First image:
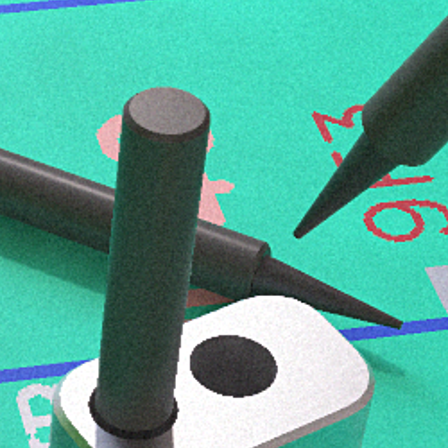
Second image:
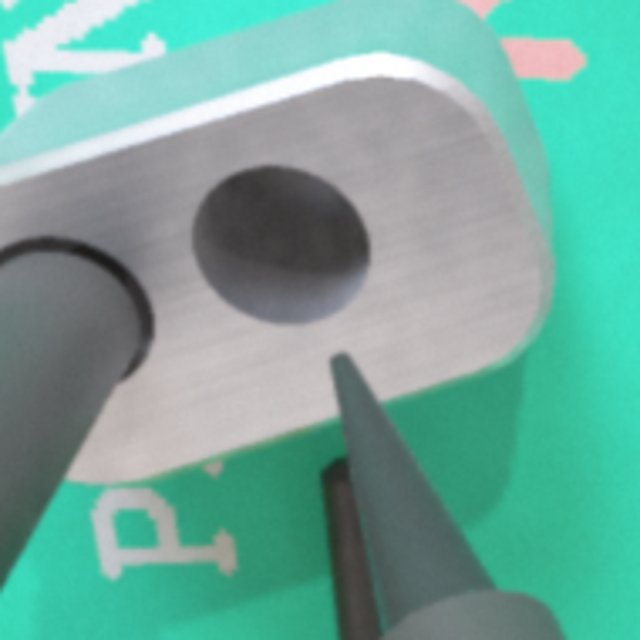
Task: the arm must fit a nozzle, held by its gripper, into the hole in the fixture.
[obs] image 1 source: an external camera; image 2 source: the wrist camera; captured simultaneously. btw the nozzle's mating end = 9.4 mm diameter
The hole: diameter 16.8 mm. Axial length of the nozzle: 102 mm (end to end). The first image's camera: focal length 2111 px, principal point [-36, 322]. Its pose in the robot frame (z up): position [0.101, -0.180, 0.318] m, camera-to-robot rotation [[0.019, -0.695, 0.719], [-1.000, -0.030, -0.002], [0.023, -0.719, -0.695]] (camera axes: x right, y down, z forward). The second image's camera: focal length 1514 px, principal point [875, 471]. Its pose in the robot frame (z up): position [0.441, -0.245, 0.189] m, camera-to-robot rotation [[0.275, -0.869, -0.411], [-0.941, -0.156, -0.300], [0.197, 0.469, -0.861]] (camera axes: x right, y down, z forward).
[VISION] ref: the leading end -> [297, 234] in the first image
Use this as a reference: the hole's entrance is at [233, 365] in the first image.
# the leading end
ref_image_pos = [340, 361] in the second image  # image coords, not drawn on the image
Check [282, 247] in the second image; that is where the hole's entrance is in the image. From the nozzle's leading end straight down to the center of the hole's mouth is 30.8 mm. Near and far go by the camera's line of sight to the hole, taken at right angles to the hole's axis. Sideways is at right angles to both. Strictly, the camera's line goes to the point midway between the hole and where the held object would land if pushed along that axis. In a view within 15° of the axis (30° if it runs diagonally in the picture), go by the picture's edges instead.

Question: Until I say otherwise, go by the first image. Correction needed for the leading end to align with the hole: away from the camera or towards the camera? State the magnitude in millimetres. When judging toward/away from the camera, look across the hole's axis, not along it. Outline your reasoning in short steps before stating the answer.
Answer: The first image: leading end at [297, 234], hole at [233, 365]
The second image: leading end at [340, 361], hole at [282, 247]
Let g be the gap along the axis, d the offset away from the first image's camera, and s the offset to the right in the first image
s ≈ 7.6 mm
In the first image it looks 25.1 mm out along the axis: 0.71 g + 0.7 d - 0.01 s = 25.1
In the second image it looks 7.0 mm out along the axis: 0.37 g - 0.93 d - 0.03 s = 7.0
Solving: g = 31.0 mm, d = 4.6 mm
=> 4.6 mm towards
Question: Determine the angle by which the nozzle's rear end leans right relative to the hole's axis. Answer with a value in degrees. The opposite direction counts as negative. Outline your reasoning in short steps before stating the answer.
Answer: Leading end at [297, 234]
30 mm back along its center line: [387, 142]
If it were straight, that would be at [320, 102]
The difference has a component of 71.9 px right
At about 5.99 px/mm, that's 71.9 / 5.99 = 12.0 mm
Its rear end leans asin(12.0 / 30) = 24° that way, so its leading end points left
=> 24
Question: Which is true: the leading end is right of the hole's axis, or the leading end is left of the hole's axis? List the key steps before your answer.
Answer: Leading end at [297, 234], hole at [233, 365]
Gap along the axis ≈ 30.8 mm
Pushed straight in, it lands at [275, 355]
Its miss has a component of 40.5 px right
Scale that way ≈ 5.33 px/mm
Offset = 40.5 / 5.33 = 7.6 mm
=> right
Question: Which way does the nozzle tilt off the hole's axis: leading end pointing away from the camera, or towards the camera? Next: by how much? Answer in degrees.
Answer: 9° away
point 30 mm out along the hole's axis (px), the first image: [251, 247]
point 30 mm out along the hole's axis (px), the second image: [231, 371]
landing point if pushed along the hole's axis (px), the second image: [373, 236]
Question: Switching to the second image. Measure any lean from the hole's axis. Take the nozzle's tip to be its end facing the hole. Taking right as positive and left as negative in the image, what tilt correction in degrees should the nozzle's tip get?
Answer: 23°
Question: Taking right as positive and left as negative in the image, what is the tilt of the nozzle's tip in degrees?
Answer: -23°
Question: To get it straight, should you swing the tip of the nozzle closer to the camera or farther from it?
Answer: farther
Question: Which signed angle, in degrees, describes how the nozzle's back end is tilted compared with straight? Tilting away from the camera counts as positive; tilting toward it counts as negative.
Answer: +10°
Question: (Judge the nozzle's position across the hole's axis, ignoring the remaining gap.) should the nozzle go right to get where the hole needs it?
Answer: no
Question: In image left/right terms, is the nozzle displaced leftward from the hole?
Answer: No
